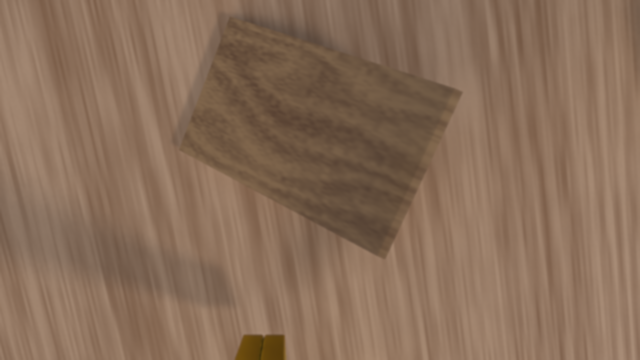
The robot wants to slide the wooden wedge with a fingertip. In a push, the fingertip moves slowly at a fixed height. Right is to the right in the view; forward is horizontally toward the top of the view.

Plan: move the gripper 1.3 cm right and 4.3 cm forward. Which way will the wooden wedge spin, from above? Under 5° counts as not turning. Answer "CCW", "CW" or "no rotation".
no rotation
